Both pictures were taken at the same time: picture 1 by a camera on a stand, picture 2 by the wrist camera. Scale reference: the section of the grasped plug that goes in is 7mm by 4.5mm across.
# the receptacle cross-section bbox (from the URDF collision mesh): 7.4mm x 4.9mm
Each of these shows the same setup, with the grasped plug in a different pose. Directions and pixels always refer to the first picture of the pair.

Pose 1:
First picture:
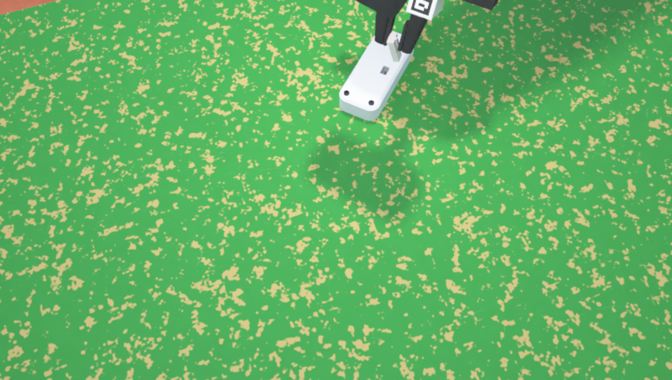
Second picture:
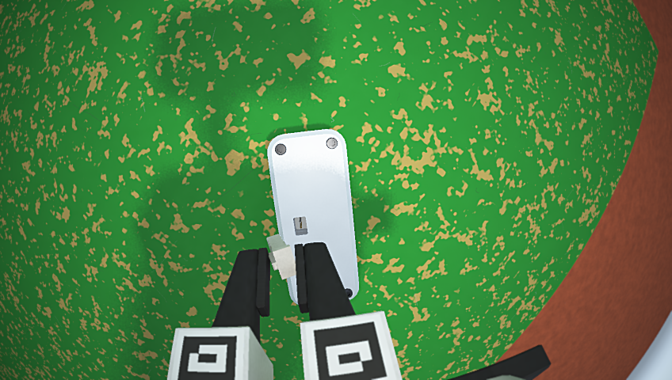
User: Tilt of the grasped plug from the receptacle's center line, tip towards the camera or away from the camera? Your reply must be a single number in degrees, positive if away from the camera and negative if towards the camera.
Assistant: -0.6

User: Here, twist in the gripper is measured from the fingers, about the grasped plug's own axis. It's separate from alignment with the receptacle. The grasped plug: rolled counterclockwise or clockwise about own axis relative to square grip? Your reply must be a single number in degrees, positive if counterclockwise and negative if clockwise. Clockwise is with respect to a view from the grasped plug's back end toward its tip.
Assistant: 8.6

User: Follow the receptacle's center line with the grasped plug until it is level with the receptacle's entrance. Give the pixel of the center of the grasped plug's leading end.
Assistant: [395, 74]

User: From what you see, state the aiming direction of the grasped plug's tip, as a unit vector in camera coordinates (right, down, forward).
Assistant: [0.26, 0.50, 0.82]

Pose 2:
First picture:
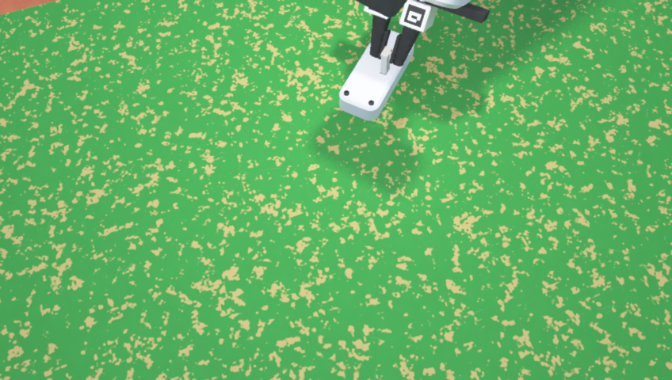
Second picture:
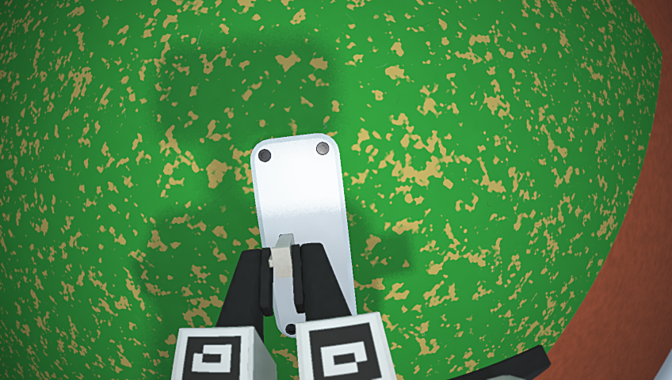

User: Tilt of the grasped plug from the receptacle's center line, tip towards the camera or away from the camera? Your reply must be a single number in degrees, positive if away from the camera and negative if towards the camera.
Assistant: 0.0

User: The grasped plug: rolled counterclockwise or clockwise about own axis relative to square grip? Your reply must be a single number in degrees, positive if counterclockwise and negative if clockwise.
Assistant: 0.0

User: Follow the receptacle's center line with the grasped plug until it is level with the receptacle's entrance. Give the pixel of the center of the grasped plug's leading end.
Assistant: [384, 70]

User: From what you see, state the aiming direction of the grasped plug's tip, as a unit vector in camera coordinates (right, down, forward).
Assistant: [0.01, 0.48, 0.88]

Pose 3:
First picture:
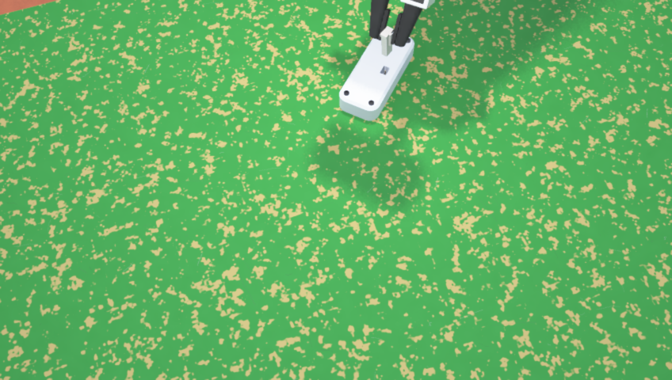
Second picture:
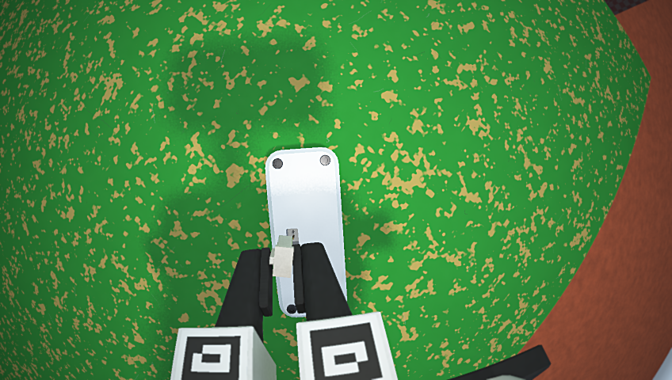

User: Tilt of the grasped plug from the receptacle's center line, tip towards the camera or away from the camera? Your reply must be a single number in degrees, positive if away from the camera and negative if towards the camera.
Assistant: -0.2

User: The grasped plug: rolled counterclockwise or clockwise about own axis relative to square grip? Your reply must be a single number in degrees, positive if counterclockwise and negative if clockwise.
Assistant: -13.7

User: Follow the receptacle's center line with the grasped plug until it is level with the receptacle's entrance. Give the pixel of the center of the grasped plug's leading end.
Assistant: [385, 73]

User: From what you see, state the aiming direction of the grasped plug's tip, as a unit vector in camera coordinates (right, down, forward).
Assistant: [0.07, 0.49, 0.87]

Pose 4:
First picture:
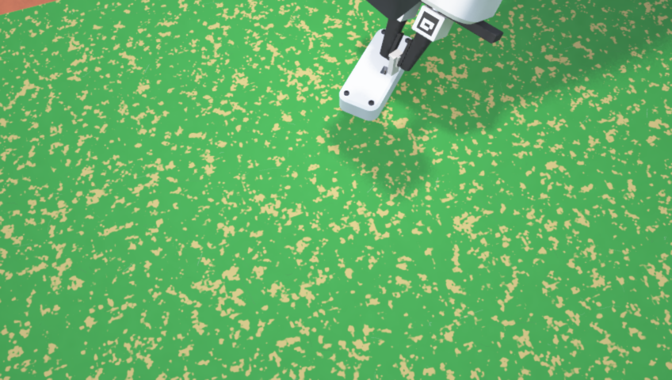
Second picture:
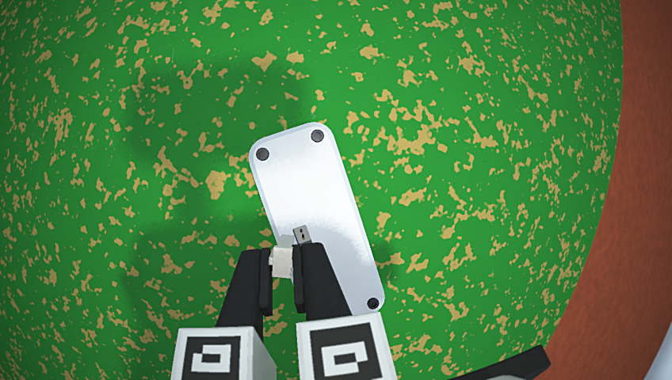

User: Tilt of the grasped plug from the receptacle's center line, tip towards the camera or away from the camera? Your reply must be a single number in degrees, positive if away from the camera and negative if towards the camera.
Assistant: 0.7

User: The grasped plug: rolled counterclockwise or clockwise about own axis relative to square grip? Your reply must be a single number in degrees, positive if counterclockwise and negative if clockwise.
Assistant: -12.3

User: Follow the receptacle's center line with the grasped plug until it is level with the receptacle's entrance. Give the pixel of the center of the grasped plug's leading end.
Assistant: [392, 72]

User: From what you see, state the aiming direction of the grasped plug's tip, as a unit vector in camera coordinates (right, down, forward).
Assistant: [-0.04, 0.47, 0.88]

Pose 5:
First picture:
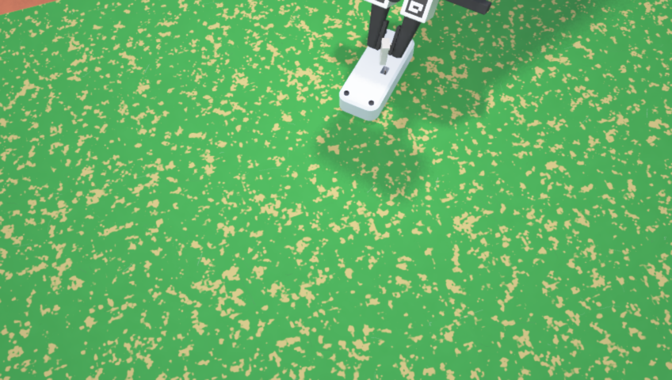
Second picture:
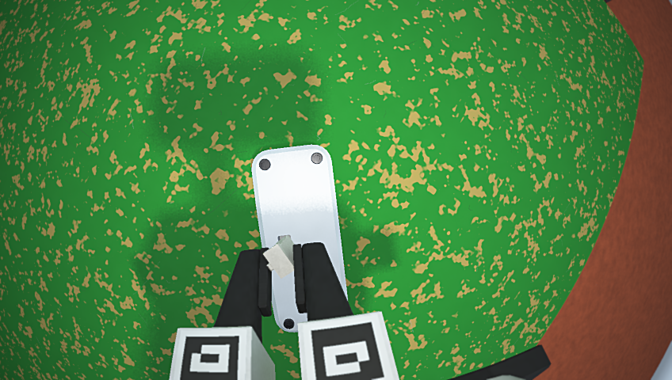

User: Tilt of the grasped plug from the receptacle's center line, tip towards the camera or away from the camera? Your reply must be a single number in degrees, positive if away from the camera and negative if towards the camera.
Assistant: 3.2

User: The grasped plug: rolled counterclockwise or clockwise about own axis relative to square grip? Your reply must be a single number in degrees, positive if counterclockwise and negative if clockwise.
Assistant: 27.6

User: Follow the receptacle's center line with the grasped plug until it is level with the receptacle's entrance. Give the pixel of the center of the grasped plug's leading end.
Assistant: [381, 71]

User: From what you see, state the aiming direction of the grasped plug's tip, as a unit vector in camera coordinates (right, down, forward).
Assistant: [-0.05, 0.43, 0.90]
